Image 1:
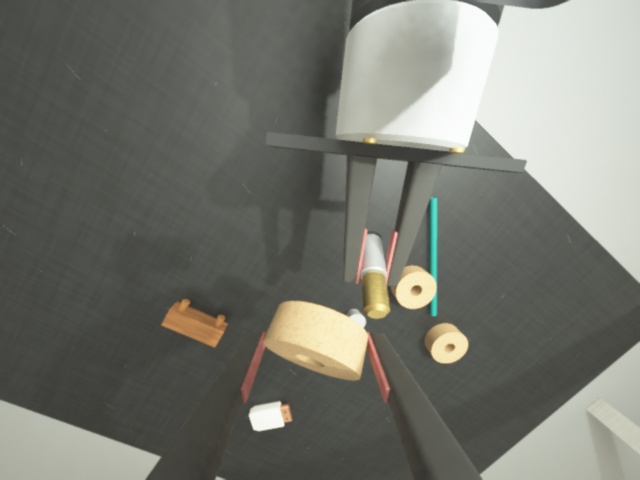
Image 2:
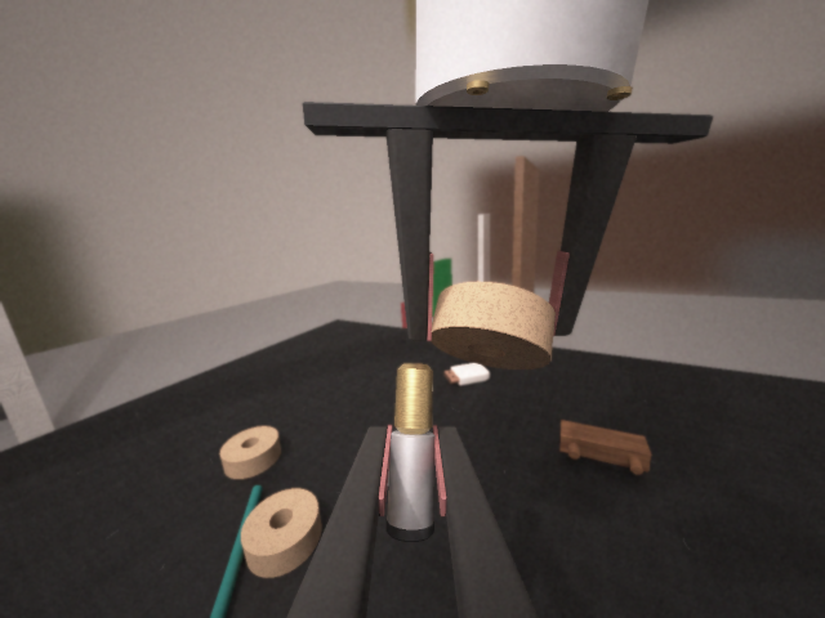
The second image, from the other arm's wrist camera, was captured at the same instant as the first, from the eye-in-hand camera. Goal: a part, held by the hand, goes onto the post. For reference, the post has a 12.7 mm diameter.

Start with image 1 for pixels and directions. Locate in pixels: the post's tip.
(376, 314)
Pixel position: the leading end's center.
(321, 323)
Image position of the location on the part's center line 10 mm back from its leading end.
(314, 345)
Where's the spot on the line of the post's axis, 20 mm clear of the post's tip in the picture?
(381, 358)
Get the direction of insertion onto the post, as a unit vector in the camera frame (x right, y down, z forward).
[0.08, -0.72, 0.69]
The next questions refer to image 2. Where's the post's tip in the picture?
(415, 364)
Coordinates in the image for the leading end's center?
(486, 350)
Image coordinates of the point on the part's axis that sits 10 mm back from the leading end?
(490, 326)
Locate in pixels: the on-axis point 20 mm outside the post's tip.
(417, 310)
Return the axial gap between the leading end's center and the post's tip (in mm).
6
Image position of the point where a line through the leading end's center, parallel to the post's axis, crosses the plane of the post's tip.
(486, 368)
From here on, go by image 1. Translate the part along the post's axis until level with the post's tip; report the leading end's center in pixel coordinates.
(322, 311)
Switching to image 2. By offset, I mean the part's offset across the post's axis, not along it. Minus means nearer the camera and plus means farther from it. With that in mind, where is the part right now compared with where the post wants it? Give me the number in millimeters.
+7 mm
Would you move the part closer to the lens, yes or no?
Yes
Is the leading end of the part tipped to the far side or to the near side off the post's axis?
near side
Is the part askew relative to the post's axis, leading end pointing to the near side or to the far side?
near side
